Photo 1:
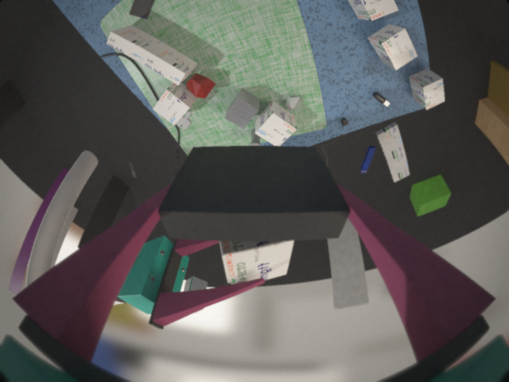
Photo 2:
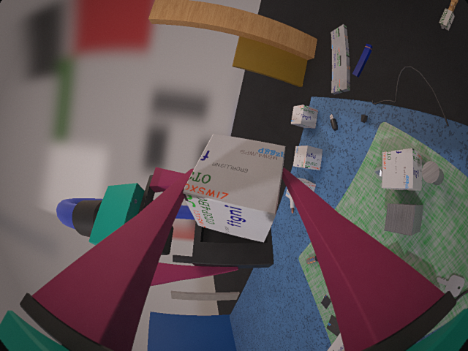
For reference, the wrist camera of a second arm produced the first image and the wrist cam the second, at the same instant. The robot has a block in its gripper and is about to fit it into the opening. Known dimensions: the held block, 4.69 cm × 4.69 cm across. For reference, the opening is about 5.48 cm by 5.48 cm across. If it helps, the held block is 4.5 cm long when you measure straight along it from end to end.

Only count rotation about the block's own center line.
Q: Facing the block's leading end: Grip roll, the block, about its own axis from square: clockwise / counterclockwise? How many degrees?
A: Counterclockwise, 15°
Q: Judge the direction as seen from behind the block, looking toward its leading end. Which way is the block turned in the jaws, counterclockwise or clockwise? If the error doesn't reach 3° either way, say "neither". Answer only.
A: Clockwise
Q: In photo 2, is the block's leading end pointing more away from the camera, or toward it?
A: Away
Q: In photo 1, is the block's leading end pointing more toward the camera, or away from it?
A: Toward
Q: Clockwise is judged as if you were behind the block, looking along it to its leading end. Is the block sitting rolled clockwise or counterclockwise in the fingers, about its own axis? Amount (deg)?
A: Clockwise, 15°
